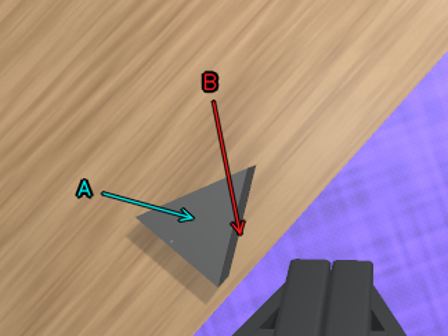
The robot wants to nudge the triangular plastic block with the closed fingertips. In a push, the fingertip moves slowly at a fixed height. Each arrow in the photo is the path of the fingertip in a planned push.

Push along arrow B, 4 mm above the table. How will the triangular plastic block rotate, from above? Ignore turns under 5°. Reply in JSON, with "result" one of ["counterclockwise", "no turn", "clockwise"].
{"result": "clockwise"}
